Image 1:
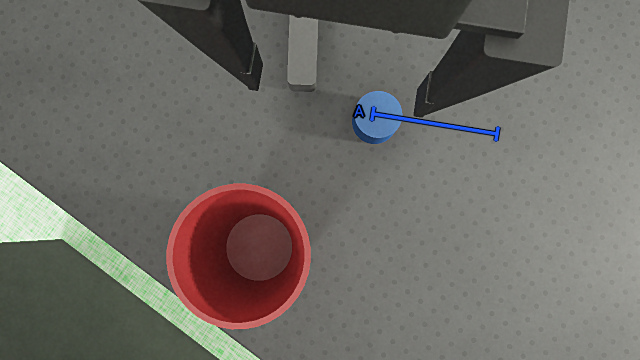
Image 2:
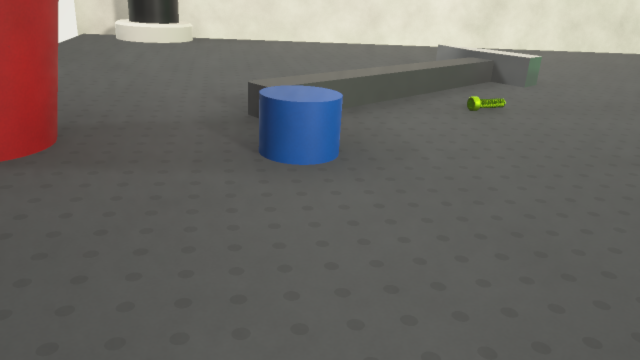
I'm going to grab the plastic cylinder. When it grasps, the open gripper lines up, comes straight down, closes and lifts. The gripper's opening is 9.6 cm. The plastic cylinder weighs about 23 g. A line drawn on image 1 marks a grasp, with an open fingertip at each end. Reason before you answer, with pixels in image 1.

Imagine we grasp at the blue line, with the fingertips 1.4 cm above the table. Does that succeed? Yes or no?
Open fingertips: (372, 113) and (497, 133)
Way in: a finger hits the plastic cylinder at (365, 119).
Answer: No
